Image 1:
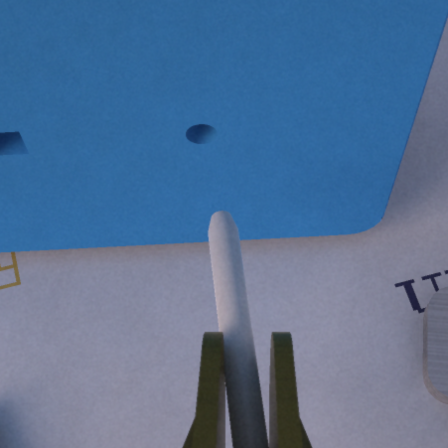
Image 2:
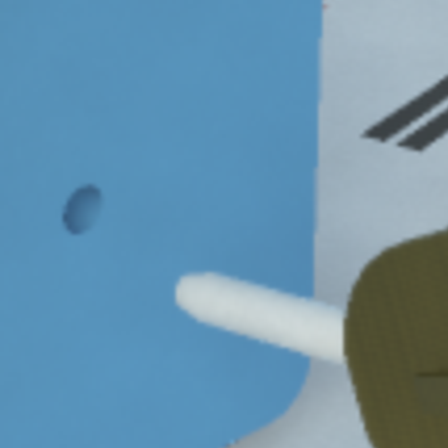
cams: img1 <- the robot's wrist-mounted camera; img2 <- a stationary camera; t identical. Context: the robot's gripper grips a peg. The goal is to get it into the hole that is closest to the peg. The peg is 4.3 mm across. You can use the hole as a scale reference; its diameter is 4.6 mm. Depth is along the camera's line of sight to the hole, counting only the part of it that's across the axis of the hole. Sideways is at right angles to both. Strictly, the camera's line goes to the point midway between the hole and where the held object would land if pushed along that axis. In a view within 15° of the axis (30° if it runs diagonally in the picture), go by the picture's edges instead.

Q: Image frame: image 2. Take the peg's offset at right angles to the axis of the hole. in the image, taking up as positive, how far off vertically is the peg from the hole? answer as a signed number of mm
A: -2.2 mm

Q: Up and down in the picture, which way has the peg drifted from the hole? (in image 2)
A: Down

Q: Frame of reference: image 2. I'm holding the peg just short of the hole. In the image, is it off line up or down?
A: down

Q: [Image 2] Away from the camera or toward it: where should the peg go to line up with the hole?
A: Toward it

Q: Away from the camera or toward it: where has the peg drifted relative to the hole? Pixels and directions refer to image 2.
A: Away from it

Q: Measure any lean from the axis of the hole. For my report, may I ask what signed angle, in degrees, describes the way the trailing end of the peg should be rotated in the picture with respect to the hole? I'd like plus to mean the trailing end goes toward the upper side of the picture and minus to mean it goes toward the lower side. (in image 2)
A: -7.9°
